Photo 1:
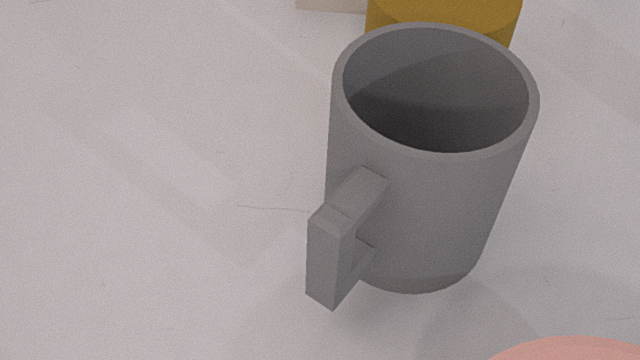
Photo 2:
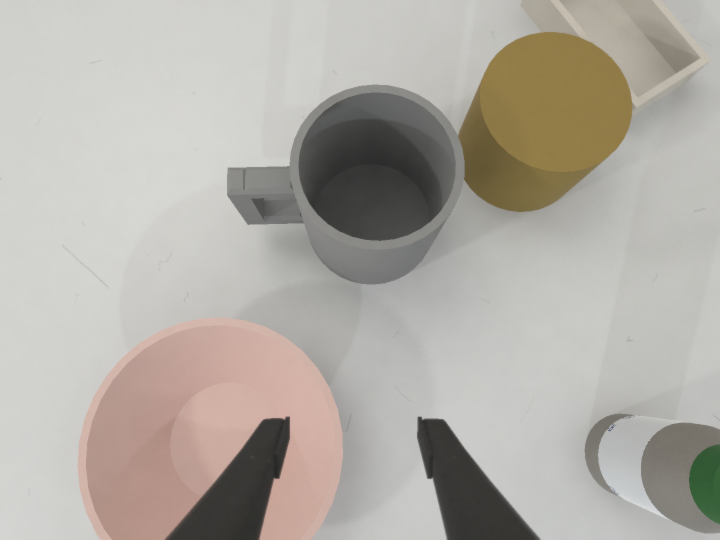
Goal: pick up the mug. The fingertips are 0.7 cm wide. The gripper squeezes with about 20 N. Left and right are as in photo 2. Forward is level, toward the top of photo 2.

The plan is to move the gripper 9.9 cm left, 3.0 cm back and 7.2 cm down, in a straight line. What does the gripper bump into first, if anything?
Nothing

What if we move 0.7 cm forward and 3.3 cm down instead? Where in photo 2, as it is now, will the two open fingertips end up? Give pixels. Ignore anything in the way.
(302, 395) and (405, 396)

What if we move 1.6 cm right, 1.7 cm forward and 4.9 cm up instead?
(343, 358) and (523, 359)
